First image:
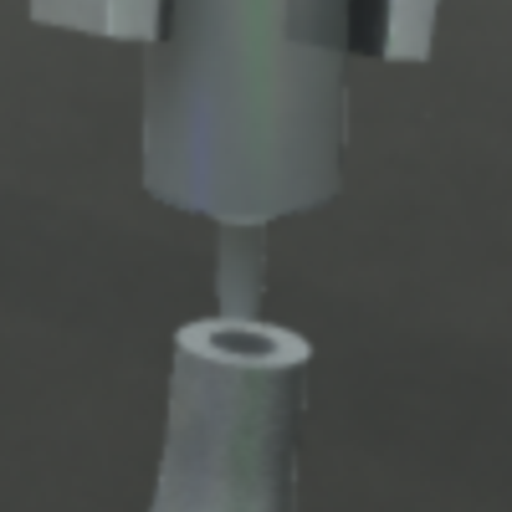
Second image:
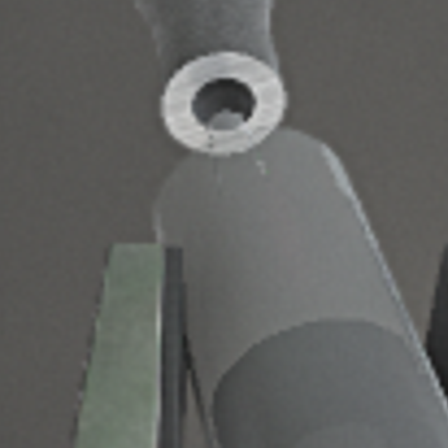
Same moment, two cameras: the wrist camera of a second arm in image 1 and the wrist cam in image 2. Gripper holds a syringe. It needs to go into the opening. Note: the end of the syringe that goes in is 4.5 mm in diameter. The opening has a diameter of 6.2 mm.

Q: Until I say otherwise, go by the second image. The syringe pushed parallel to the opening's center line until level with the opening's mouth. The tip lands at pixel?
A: (223, 115)

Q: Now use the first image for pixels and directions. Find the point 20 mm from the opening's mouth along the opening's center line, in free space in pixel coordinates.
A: (268, 124)

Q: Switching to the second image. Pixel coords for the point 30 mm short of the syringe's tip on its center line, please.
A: (299, 348)

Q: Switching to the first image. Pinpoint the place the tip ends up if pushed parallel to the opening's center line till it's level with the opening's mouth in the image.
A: (237, 338)

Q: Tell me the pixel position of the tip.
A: (239, 317)

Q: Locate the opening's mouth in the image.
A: (243, 343)

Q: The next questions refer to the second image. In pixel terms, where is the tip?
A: (225, 127)

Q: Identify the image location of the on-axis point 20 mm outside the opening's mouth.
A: (245, 240)

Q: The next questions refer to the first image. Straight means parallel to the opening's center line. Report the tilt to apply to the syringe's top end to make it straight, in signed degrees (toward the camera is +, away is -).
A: -2.9°

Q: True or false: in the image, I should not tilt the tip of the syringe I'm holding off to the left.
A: False

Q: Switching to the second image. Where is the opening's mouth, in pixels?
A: (223, 104)

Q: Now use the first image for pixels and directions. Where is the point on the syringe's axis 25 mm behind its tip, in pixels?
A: (246, 44)

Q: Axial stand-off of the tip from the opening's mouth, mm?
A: 2.0 mm
